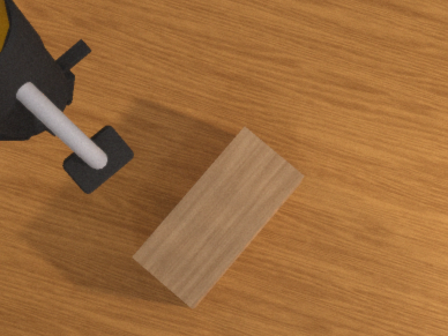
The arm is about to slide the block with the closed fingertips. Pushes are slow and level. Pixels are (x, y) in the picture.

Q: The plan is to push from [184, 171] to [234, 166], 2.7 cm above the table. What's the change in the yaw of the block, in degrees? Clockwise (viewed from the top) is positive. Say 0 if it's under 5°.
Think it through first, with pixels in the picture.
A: In the picture, it goes mostly right.
The center of mass is at [219, 219].
The push's line passes above the center of mass.
Pushing right, above the center of mass, turns it clockwise.
Answer: 13
